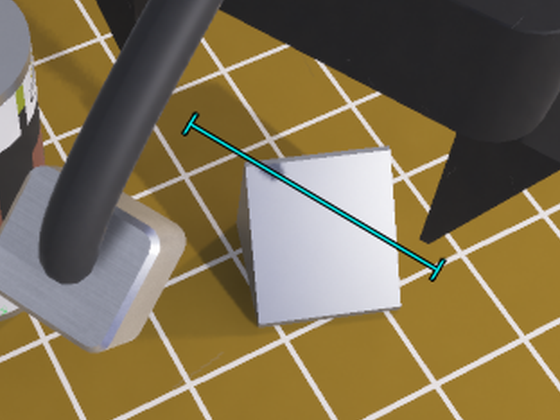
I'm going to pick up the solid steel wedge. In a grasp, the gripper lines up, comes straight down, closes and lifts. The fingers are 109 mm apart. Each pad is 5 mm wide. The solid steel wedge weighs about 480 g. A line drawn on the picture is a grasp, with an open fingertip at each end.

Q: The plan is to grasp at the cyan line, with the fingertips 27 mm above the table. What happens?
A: It slips out of the fingers as they lift.
